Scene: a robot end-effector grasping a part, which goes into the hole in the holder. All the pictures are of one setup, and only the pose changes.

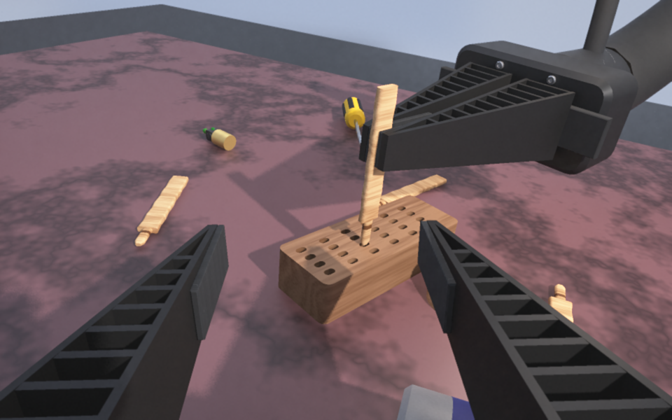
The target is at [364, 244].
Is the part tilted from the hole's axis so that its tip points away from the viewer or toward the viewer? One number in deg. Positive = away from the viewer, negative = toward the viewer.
0.0
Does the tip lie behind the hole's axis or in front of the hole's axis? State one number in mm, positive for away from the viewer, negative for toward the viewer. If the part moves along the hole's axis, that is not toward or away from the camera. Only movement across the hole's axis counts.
0.0
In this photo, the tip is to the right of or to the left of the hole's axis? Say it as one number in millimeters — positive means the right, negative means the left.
0.0
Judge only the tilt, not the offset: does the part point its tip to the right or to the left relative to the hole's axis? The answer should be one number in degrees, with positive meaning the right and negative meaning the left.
0.0
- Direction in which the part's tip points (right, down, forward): [-0.09, 0.86, 0.50]
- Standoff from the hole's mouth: 0.1 mm

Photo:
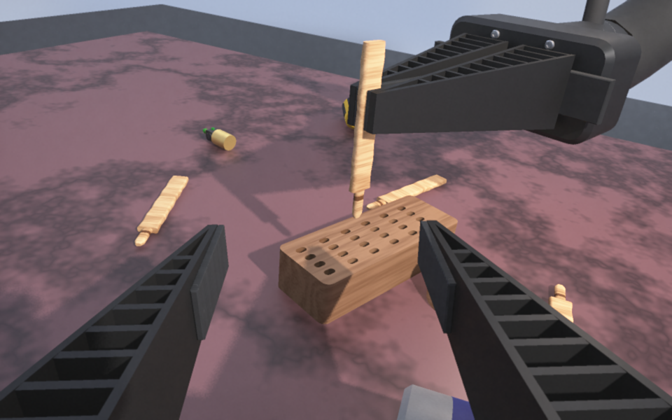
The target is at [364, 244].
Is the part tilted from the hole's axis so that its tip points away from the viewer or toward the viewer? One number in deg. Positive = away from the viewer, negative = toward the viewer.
-1.5
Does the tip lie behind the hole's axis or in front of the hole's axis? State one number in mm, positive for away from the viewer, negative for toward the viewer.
-6.1
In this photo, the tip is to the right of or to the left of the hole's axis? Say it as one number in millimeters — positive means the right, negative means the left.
-5.8
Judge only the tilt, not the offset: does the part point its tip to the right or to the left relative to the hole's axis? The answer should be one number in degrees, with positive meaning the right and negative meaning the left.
1.6
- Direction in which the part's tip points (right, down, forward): [-0.07, 0.88, 0.47]
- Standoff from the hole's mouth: 19.0 mm
